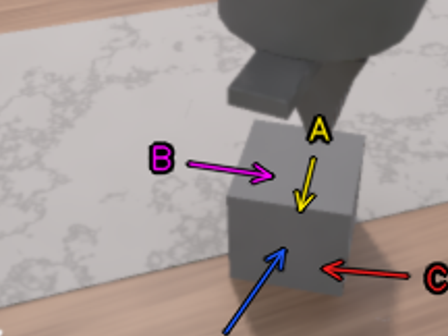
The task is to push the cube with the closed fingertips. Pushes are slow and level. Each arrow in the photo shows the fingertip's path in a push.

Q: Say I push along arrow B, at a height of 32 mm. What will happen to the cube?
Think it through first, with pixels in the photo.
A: The push goes from [189, 163] to [270, 176].
In the photo, it goes mostly right.
The center of mass is at [297, 206]. Projected to the push's height, it's at [297, 198].
The push's line passes above the center of mass.
Pushing right, above the center of mass, turns it clockwise.
Answer: It slides, and turns clockwise by about 15° (seen from above).
